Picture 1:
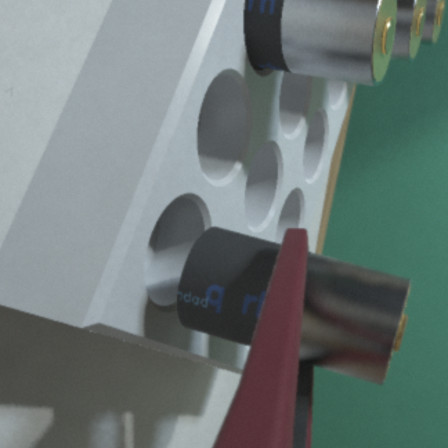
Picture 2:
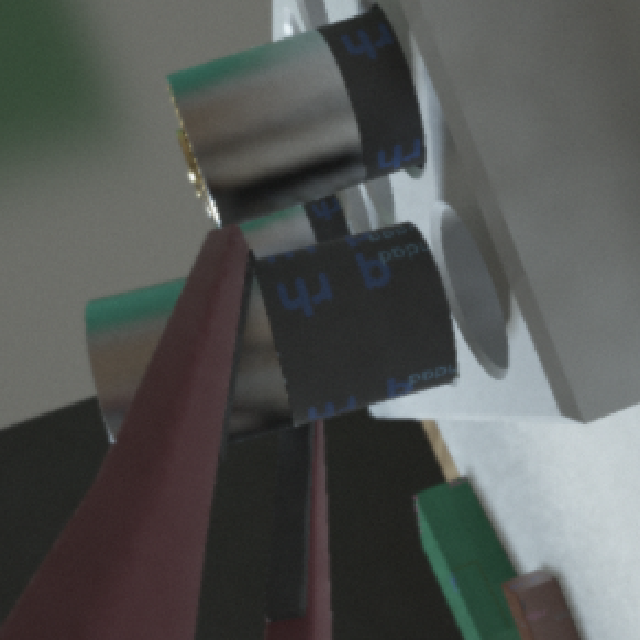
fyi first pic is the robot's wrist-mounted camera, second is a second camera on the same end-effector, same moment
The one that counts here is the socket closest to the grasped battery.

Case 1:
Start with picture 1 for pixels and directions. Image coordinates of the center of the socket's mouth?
(181, 253)
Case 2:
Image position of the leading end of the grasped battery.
(202, 277)
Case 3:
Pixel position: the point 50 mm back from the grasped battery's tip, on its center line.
(398, 332)
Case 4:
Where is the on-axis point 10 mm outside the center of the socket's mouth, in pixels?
(217, 262)
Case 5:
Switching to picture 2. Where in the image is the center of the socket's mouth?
(466, 291)
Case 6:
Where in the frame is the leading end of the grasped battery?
(429, 302)
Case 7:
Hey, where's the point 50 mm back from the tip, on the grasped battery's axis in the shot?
(109, 385)
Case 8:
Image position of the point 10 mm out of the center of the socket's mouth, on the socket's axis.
(409, 311)
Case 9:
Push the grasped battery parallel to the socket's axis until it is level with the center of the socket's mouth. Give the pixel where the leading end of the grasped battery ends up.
(472, 286)
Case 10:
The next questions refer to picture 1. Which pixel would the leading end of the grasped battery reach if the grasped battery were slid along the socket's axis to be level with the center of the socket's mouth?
(175, 270)
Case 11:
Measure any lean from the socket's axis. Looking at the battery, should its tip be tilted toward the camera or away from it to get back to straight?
away
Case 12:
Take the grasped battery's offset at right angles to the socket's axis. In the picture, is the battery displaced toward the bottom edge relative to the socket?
Yes
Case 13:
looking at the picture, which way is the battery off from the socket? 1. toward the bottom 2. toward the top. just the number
1
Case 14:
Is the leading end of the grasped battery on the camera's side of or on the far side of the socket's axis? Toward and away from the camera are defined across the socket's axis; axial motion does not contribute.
camera's side
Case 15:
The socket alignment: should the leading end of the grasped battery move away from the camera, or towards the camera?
away
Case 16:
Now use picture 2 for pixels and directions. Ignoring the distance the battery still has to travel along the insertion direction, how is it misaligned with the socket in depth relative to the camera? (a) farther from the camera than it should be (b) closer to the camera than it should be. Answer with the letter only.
b
